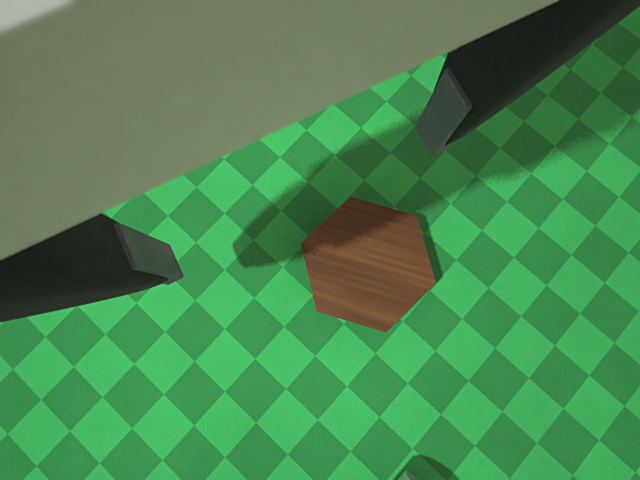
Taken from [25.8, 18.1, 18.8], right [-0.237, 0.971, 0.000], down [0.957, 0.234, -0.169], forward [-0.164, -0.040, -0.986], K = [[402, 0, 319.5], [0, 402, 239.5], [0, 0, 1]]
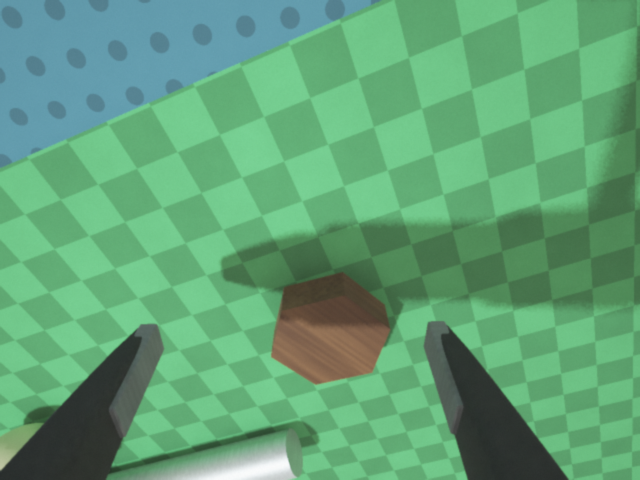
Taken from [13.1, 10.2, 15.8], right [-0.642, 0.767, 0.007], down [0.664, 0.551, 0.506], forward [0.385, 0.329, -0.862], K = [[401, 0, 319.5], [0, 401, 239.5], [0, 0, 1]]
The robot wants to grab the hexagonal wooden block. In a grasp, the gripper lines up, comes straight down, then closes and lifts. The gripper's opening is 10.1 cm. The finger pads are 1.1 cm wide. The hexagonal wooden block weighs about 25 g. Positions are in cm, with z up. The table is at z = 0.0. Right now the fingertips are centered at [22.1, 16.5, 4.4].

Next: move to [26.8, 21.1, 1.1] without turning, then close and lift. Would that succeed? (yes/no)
no
